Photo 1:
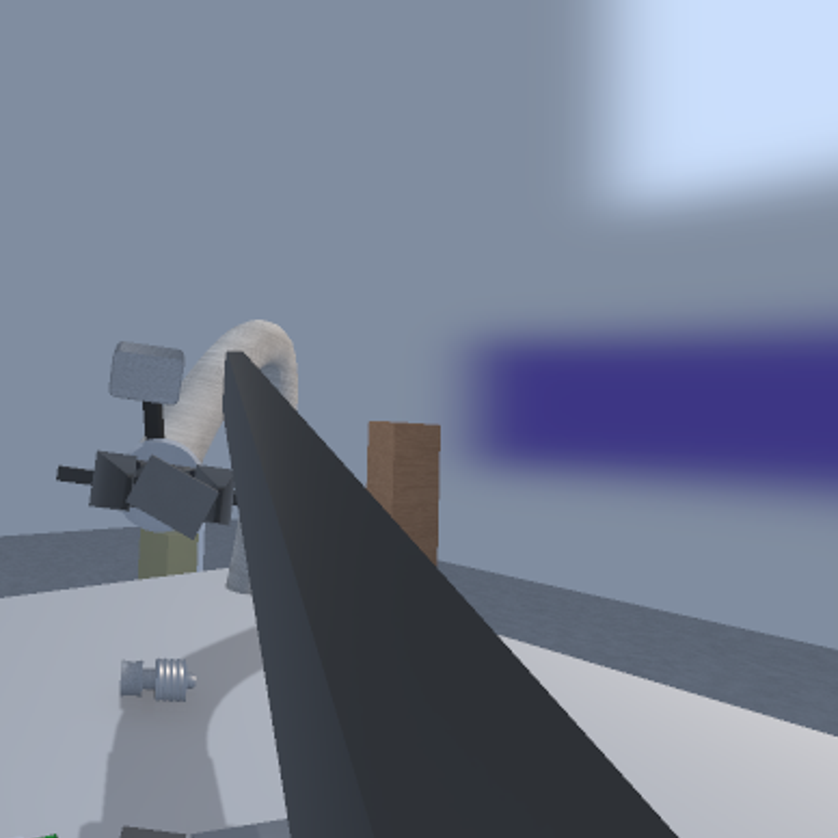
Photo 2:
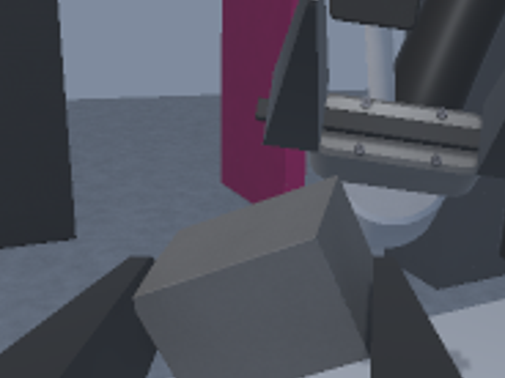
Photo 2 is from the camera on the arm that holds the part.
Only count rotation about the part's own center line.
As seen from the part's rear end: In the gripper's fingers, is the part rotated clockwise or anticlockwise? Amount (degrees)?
21 degrees anticlockwise
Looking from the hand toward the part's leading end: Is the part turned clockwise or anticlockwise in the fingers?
Anticlockwise
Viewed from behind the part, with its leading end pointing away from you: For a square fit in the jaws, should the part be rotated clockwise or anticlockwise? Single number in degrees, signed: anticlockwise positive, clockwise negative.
-21
